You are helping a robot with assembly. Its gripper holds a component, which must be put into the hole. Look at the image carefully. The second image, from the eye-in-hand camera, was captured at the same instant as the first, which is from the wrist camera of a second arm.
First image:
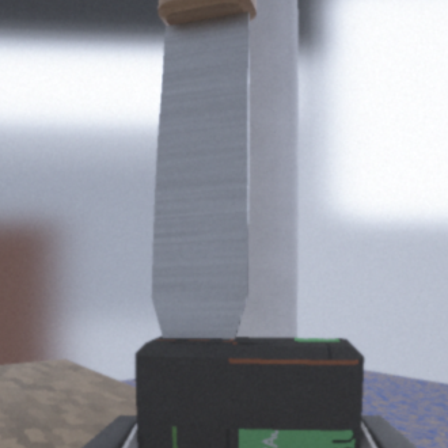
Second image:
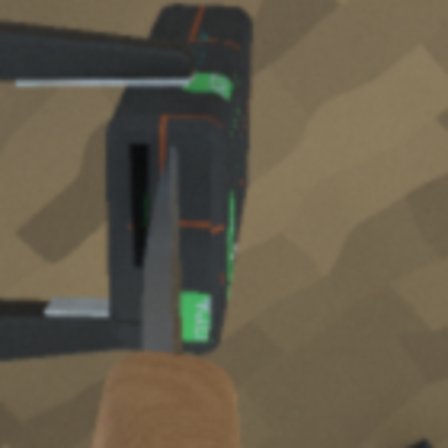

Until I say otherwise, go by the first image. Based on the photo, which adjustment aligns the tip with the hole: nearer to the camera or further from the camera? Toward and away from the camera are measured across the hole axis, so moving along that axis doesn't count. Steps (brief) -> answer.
The first image: tip at [198, 338], hole at [215, 342]
The second image: tip at [159, 187], hole at [140, 207]
Let g be the gap along the axis, d the offset away from the first image's camera, and s the offset to the right in the first image
s ≈ -3.2 mm
In the first image it looks 0.9 mm out along the axis: 0.99 g + 0.12 d = 0.9
In the second image it looks 1.9 mm across the axis (right is positive): 0.9 d + 0.44 s = 1.9
Solving: g = 0.5 mm, d = 3.7 mm
=> nearer

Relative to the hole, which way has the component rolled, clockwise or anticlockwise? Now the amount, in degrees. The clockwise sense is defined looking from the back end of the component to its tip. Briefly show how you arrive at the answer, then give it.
Across its tip, its midline runs from [163, 338] to [234, 338]
Matched to the hole, that would run from [161, 338] to [236, 338]
So it's rolled about 11° clockwise
=> clockwise, 11°

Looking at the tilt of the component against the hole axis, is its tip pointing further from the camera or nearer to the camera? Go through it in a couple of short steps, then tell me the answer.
If it were straight, the component would be seen about 84° from end-on
It's seen about 91° from end-on
Its back end leans 91 - 84 = 7° further from the camera, so its tip points nearer to the camera
=> nearer

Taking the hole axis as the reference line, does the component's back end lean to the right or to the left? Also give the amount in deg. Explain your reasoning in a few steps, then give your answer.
Tip at [198, 338]
50 mm back along its center line: [203, 99]
If it were straight, that would be at [201, 87]
The difference has a component of 1.6 px to the right
At about 4.87 px/mm, that's 1.6 / 4.87 = 0.3 mm
Its back end leans asin(0.3 / 50) = 0° that way
=> 0°
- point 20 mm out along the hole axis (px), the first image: [215, 235]
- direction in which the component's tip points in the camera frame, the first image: [0.00, 1.00, -0.06]
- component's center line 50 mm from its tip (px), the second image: [159, 339]
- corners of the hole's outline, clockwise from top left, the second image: [130, 144], [148, 145], [149, 268], [132, 267]
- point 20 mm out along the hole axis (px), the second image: [121, 262]
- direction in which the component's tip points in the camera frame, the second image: [0.00, -0.62, 0.79]
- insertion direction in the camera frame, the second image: [0.12, -0.62, 0.77]
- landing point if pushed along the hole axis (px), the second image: [160, 186]
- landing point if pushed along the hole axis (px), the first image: [198, 340]

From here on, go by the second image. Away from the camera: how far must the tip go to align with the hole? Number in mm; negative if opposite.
+4.5

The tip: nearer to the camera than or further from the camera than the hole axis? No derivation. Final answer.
nearer

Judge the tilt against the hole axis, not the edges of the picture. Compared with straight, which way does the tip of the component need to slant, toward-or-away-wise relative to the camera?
Toward the camera

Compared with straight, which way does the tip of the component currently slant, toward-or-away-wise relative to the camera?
Away from the camera
